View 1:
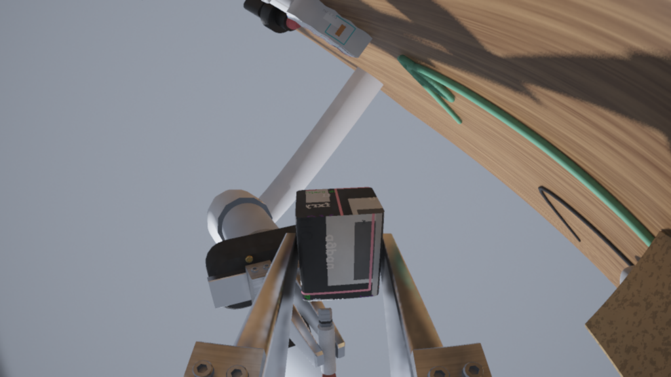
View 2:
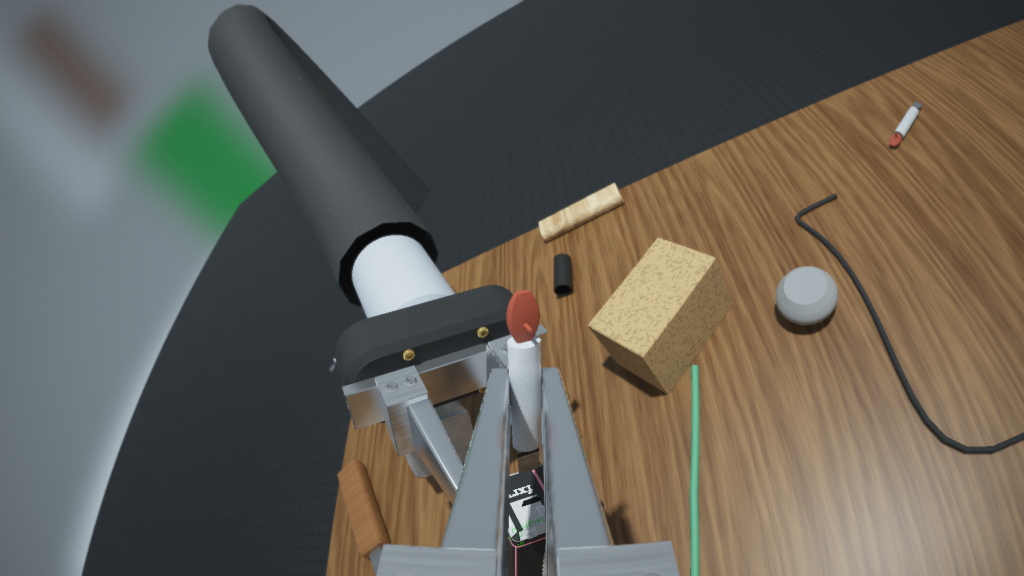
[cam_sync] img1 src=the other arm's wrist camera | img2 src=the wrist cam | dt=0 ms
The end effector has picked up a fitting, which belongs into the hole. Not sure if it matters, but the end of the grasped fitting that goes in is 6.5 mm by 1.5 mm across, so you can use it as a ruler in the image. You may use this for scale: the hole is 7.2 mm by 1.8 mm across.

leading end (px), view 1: (324, 308)
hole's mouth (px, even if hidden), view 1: (326, 282)
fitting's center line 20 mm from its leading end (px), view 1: (326, 339)
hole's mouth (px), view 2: (531, 500)
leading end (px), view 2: (527, 469)
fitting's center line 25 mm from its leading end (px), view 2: (525, 403)
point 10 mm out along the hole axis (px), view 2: (532, 481)
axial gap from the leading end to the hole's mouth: 15.3 mm
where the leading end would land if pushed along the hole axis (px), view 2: (527, 499)
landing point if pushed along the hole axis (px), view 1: (323, 283)
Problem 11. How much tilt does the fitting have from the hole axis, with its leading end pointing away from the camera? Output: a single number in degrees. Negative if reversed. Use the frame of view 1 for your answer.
6
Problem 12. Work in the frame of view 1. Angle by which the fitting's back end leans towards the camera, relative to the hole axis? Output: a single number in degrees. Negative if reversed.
6
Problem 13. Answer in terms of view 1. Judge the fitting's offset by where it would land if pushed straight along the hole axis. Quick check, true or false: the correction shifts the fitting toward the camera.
False
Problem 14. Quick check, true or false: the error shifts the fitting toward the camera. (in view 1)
True
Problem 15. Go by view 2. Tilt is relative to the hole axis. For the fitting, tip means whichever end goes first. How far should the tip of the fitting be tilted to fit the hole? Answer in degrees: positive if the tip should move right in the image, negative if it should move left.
-2°
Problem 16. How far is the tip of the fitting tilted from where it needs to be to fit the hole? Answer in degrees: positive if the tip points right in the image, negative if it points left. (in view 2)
+2°
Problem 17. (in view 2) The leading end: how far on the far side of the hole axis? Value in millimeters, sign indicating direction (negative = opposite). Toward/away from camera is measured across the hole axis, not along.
0.4
